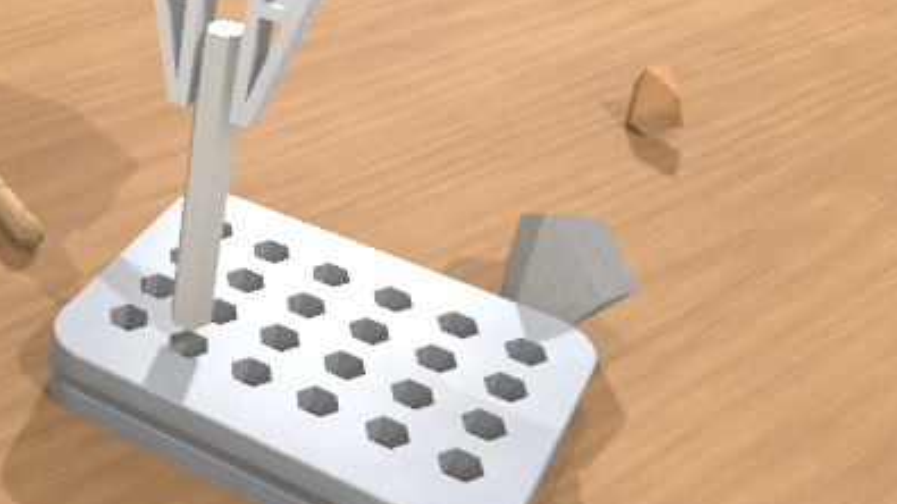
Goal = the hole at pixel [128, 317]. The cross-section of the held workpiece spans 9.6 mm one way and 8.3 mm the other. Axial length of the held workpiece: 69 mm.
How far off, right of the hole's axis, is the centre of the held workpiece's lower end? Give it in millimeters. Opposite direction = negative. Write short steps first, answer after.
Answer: Lower end at (190, 319), hole at (128, 317)
Gap along the axis ≈ 4.2 mm
Pushed straight in, it lands at (187, 333)
Its miss has a component of 60.8 px right
Scale that way ≈ 4.42 px/mm
Offset = 60.8 / 4.42 = 13.8 mm
Answer: 13.8
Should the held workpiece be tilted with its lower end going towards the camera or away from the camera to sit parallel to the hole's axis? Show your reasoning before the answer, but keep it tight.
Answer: If it were straight, the held workpiece would be seen about 50° from end-on
It's seen about 54° from end-on
Its top leans 54 - 50 = 4° away from the camera, so its lower end points towards the camera
Answer: Away
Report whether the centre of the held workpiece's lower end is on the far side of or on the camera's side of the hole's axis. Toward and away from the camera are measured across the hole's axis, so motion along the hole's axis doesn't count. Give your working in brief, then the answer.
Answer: Lower end at (190, 319), hole at (128, 317)
Gap along the axis ≈ 4.2 mm
Pushed straight in, it lands at (187, 333)
Its miss has a component of 8.1 px towards the camera
Scale that way ≈ 2.81 px/mm
Offset = 8.1 / 2.81 = 2.9 mm
Answer: Camera's side
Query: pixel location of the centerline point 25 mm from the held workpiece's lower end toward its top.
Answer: (201, 224)
